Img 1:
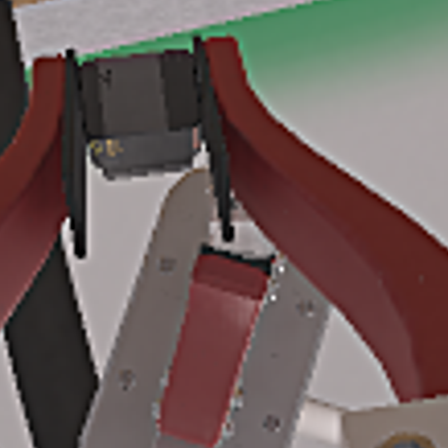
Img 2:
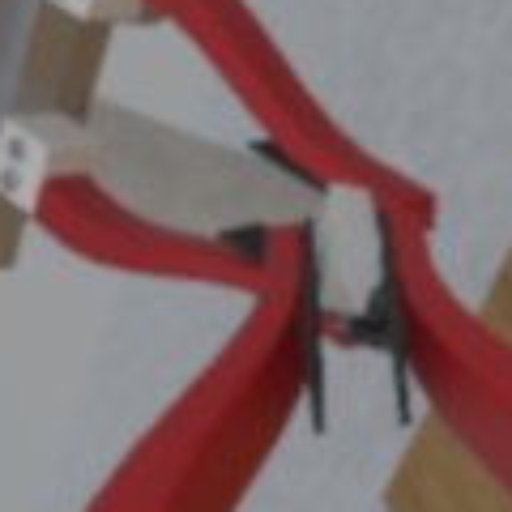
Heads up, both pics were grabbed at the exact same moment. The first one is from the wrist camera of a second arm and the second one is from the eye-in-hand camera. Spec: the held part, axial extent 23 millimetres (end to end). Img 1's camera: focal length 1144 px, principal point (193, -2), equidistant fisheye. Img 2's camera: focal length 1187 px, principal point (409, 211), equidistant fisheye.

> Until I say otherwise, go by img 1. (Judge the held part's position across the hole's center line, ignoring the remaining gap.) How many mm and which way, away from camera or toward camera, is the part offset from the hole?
9.7 mm toward the camera.

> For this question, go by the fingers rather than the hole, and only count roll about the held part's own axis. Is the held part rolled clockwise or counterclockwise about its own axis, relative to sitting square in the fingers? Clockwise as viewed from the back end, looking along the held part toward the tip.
Clockwise

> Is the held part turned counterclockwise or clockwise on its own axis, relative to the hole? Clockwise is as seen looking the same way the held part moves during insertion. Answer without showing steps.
Counterclockwise

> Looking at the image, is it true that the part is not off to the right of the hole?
No

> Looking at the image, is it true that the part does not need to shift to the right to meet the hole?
Yes

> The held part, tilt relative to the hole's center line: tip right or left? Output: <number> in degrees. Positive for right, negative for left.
-2.2
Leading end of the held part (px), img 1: (242, 202)
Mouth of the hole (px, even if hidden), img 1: (145, 147)
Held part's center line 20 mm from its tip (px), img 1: (242, 234)
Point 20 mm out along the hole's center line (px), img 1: (149, 184)
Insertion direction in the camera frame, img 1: [0.00, -0.47, -0.88]
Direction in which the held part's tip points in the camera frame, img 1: [-0.04, -0.46, -0.89]
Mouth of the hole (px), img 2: (376, 311)
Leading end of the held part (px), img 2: (342, 217)
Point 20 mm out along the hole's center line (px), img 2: (384, 370)
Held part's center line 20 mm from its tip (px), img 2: (349, 266)
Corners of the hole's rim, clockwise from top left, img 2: (369, 276), (407, 288), (383, 344), (345, 333)
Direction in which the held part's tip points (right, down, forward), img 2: [-0.11, -0.36, 0.93]
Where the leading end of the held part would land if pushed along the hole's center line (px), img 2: (342, 215)
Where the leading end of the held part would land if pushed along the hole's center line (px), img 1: (242, 201)
